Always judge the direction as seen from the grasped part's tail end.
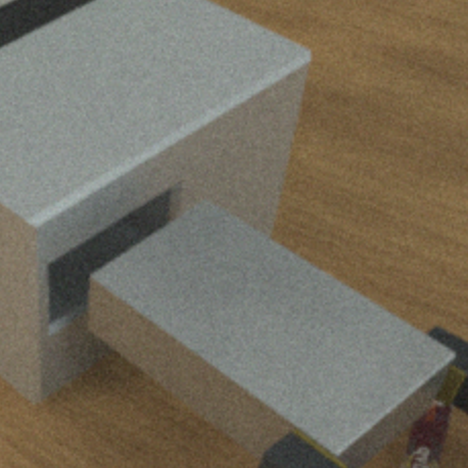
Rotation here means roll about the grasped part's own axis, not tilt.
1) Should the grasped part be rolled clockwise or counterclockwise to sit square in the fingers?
clockwise
